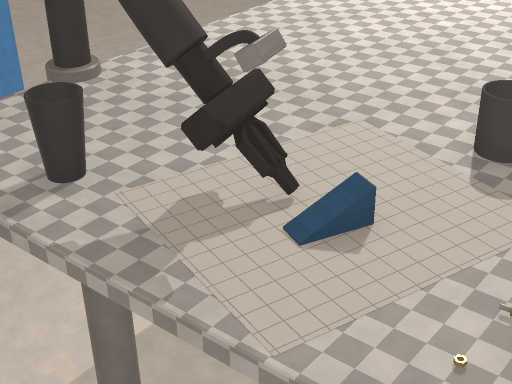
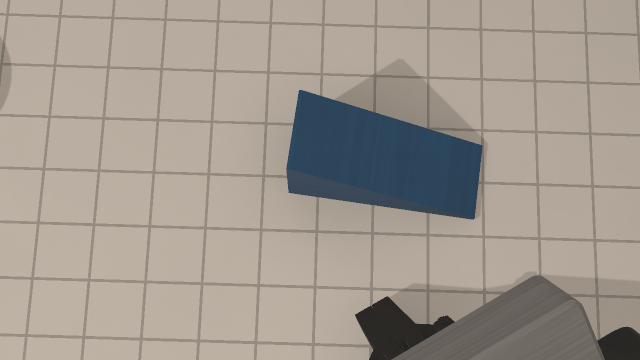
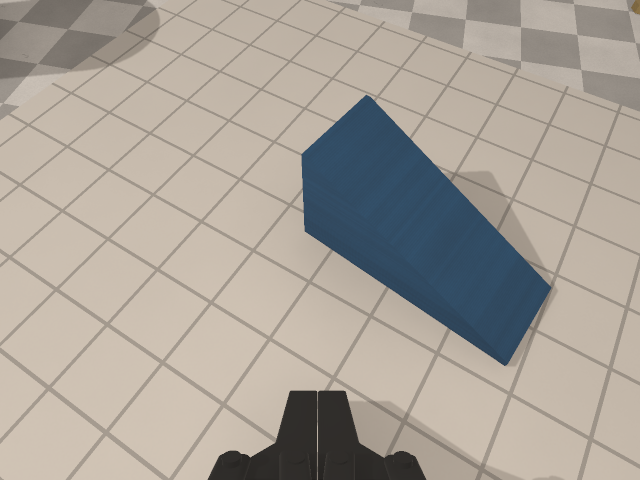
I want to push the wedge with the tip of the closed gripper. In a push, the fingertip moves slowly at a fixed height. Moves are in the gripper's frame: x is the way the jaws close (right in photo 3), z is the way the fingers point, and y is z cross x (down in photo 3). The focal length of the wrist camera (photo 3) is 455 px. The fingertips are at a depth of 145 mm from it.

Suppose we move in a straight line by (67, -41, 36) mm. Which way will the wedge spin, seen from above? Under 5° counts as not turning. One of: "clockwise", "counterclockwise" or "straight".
counterclockwise

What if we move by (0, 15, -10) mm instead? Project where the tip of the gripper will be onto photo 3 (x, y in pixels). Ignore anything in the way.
(317, 467)

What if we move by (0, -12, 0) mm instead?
(317, 371)
